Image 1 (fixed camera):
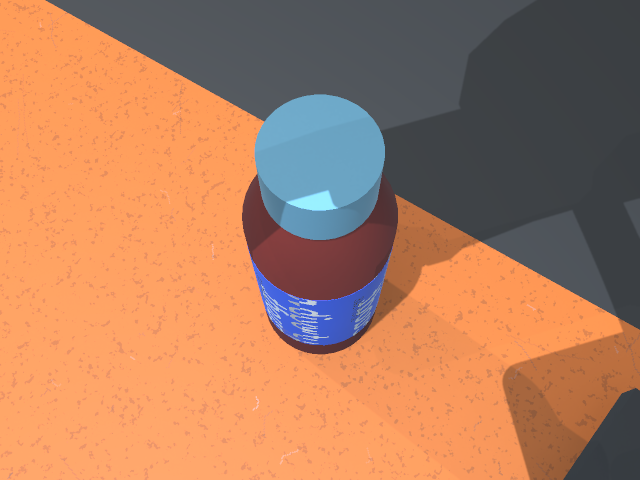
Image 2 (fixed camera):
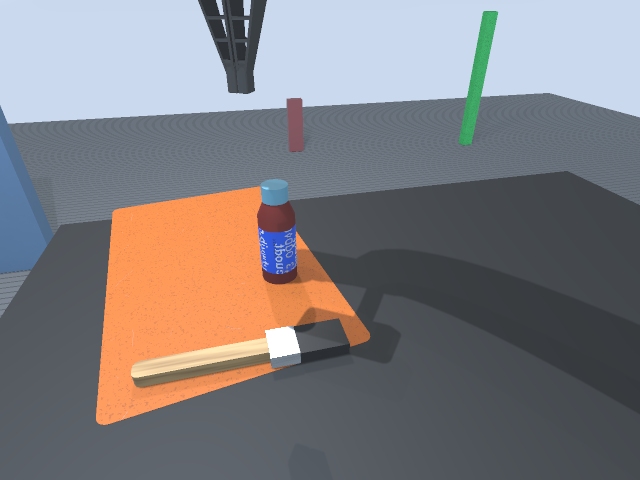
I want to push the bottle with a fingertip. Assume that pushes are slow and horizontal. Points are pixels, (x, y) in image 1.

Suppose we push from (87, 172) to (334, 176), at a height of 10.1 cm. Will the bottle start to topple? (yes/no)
yes
